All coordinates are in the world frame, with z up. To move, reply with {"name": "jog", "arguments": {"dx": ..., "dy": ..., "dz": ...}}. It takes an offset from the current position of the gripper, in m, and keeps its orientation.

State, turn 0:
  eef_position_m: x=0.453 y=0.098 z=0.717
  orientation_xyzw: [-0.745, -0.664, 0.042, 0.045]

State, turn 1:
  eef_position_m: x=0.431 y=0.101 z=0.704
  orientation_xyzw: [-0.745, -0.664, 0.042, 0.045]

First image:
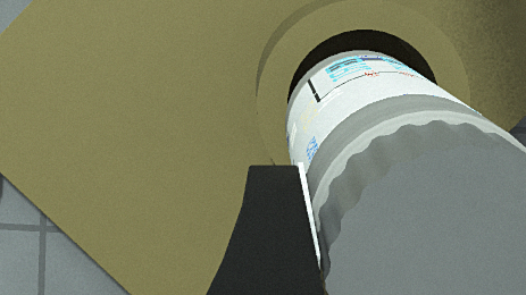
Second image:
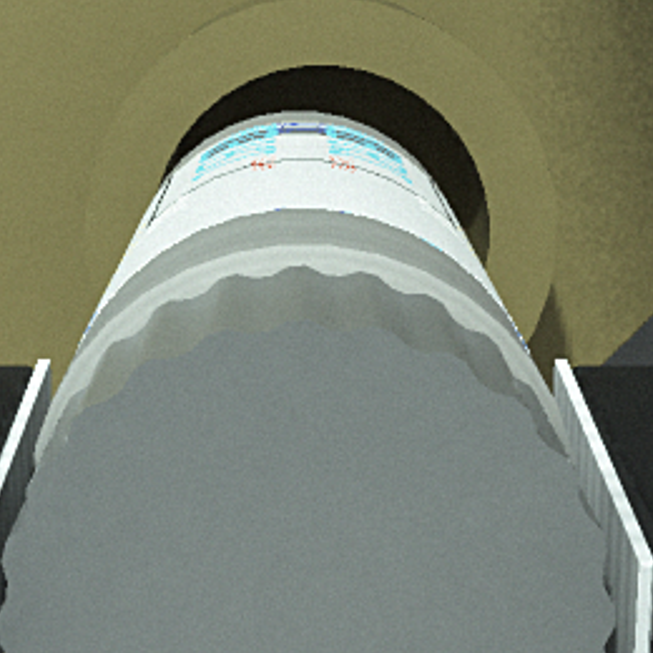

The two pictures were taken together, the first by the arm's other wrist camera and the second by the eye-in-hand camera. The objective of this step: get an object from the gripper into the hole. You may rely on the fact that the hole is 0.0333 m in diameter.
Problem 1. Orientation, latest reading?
[-0.745, -0.664, 0.042, 0.045]

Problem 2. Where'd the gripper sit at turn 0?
x=0.453 y=0.098 z=0.717
